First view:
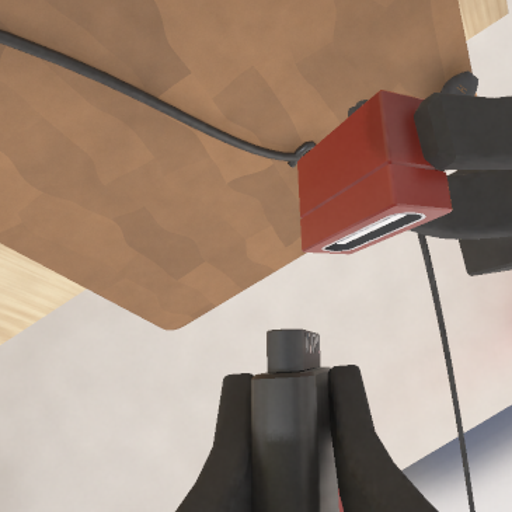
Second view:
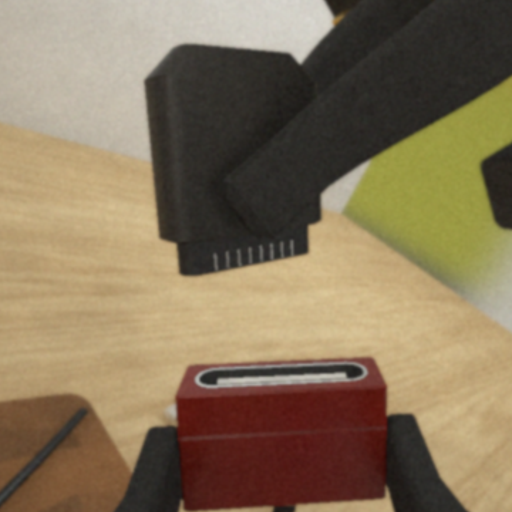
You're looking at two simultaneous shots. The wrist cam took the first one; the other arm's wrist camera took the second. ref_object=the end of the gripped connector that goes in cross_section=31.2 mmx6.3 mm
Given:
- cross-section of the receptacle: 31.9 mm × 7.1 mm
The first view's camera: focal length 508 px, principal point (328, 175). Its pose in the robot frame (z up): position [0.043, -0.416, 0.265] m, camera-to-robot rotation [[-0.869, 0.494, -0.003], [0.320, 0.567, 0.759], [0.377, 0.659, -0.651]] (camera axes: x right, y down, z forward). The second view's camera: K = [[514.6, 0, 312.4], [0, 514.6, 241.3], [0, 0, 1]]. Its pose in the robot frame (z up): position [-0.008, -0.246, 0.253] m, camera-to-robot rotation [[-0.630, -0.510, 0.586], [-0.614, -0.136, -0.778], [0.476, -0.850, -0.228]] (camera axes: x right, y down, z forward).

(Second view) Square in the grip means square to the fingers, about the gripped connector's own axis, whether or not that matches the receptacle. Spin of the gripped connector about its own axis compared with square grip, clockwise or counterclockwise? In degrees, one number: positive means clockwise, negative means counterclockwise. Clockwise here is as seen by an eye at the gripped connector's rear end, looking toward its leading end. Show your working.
Across its leading end, its midline runs from (181, 275) to (305, 251)
Square in the fingers, that would run from (177, 273) to (311, 253)
So it's rolled about 10° counterclockwise
=> -10
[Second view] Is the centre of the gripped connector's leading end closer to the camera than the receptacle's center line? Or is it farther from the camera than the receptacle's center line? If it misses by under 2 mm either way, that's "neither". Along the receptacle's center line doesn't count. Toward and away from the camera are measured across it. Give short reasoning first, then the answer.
The second view: leading end at (248, 262), receptacle at (282, 374)
The first view: leading end at (296, 332), receptacle at (368, 234)
Let g be the gap along the axis, d the offset away from the second view's camera, and s the offset to the right in the second view
s ≈ -6.0 mm
In the second view it looks 23.7 mm out along the axis: 0.91 g + 0.42 d + 0.01 s = 23.7
In the first view it looks -16.1 mm across the axis (right is positive): -0.85 d + 0.53 s = -16.1
Solving: g = 19.1 mm, d = 15.2 mm
=> Farther
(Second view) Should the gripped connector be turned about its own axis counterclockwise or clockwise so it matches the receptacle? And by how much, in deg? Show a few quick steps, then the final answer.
Across its leading end, its midline runs from (181, 275) to (305, 251)
Matched to the receptacle, that would run from (176, 266) to (320, 258)
So it's rolled about 34° counterclockwise
=> Clockwise, 34 deg
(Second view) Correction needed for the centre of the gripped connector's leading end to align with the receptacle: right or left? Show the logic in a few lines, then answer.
Leading end at (248, 262), receptacle at (282, 374)
Gap along the axis ≈ 19.1 mm
Pushed straight in, it lands at (252, 346)
Its miss has a component of 28.9 px left
Scale that way ≈ 4.81 px/mm
Offset = 28.9 / 4.81 = 6.0 mm
=> Right
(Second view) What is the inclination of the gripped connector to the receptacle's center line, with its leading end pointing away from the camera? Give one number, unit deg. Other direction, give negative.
0
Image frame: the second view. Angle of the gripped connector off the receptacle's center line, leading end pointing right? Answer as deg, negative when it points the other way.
1
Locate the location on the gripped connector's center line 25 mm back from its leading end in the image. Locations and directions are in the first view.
(300, 476)
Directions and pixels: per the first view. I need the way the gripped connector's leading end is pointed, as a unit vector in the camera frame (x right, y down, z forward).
[-0.05, -0.94, 0.33]
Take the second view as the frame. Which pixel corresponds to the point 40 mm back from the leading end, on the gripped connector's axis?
(236, 69)
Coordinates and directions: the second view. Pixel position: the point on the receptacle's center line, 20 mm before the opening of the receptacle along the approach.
(279, 274)
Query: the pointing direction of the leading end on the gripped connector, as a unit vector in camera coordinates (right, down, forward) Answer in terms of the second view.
[0.04, 0.98, 0.18]
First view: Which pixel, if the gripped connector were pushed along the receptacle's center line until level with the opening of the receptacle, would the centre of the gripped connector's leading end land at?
(291, 238)
